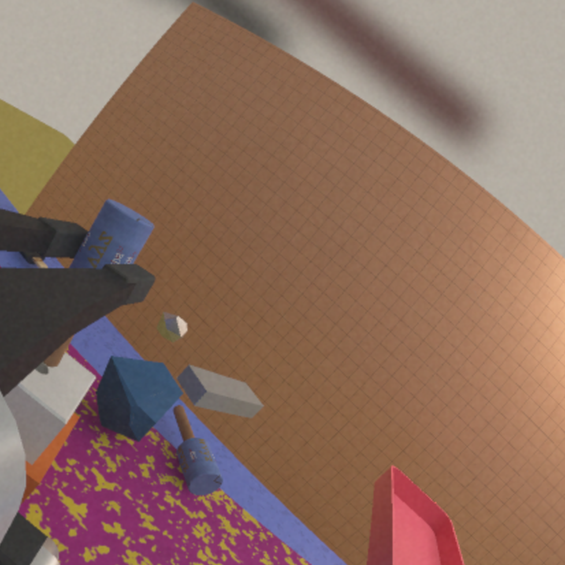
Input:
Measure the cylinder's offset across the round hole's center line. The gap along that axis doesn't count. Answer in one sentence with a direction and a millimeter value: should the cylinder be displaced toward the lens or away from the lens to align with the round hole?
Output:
It should be displaced 2 mm toward the lens.
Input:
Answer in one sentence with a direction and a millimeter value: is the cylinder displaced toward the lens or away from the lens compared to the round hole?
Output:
It is displaced 2 mm away from the lens.
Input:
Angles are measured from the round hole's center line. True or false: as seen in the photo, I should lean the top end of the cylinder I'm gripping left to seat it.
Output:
False
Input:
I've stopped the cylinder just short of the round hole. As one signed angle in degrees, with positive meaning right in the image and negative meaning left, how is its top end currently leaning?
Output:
-8.3°
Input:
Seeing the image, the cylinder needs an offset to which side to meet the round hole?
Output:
The left
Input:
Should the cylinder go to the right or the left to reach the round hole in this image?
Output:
The left
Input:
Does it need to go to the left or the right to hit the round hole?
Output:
left
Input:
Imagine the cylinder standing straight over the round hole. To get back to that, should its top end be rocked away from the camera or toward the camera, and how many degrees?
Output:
Toward the camera, 3.0 degrees.
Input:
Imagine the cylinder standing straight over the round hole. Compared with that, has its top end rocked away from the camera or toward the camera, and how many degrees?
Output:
Away from the camera, 3.0 degrees.
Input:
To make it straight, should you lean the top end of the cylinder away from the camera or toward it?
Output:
toward
